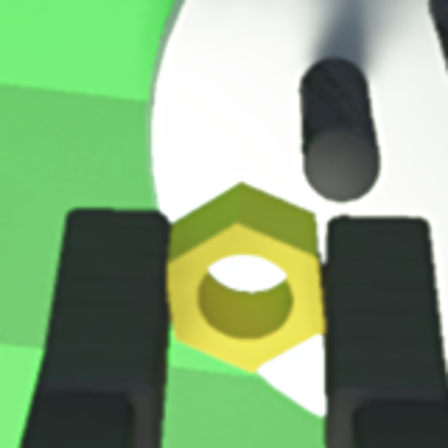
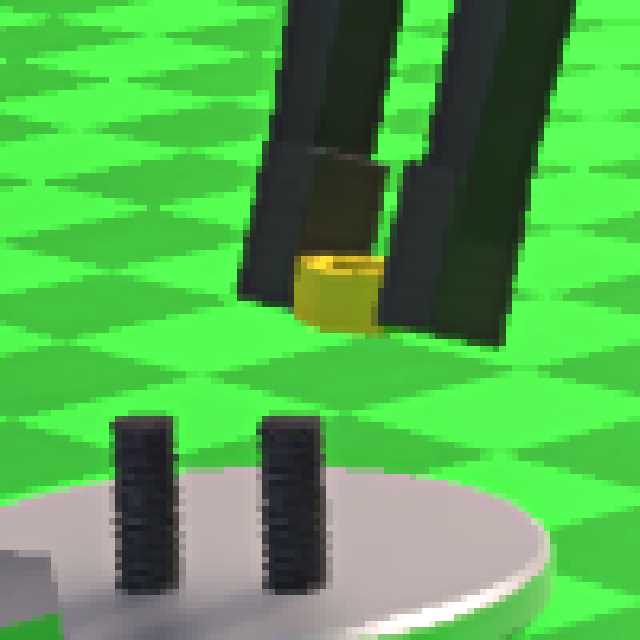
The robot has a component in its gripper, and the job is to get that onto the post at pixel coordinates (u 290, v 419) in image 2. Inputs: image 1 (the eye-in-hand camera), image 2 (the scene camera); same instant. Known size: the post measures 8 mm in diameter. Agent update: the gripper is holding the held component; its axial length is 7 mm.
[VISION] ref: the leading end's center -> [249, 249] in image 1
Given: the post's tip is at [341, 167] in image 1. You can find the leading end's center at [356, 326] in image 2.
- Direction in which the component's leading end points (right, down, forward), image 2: [-0.08, 0.99, -0.07]
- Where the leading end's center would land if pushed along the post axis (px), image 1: [250, 191]
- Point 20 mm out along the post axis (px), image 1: [353, 274]
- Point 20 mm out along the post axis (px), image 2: [283, 244]
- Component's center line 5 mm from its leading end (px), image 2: [360, 282]

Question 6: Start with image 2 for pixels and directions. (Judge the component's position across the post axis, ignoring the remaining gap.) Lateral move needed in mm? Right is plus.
-8 mm
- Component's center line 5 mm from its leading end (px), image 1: [246, 285]

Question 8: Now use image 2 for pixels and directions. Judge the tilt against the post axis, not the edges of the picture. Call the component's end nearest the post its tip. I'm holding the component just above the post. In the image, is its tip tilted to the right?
No
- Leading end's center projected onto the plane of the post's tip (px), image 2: [360, 425]

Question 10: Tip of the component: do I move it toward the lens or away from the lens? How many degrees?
Away from the lens, 4°

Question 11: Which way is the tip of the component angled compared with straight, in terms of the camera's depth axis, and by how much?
Toward the camera, 4°

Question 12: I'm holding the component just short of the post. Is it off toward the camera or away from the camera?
It's off toward the camera.

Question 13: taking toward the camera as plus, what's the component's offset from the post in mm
+4 mm
